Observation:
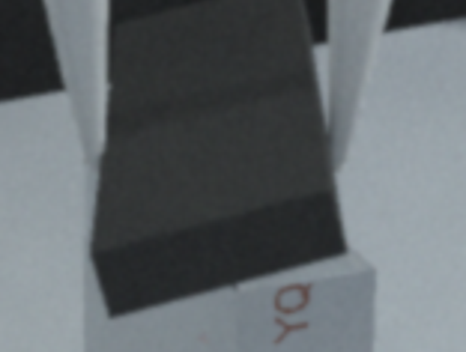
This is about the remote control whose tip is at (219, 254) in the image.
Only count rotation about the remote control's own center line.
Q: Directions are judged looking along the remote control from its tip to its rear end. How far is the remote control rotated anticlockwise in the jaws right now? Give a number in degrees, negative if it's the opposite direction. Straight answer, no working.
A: 16
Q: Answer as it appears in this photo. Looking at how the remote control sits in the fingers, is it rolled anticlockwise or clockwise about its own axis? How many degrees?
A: 16° anticlockwise
